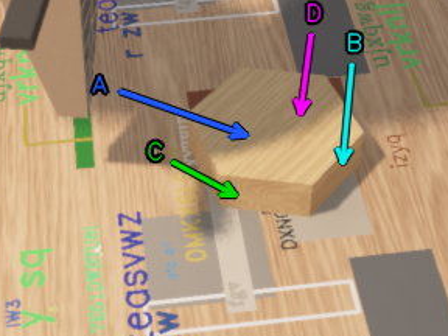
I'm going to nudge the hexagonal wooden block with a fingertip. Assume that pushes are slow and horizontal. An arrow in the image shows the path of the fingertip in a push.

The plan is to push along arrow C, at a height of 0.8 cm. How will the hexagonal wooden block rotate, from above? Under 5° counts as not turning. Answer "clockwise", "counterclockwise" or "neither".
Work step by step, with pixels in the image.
The push goes from (173, 162) to (235, 195).
In the image, it goes mostly right.
The center of mass is at (273, 139).
The push's line passes below the center of mass.
Pushing right, below the center of mass, turns it counterclockwise.
Answer: counterclockwise
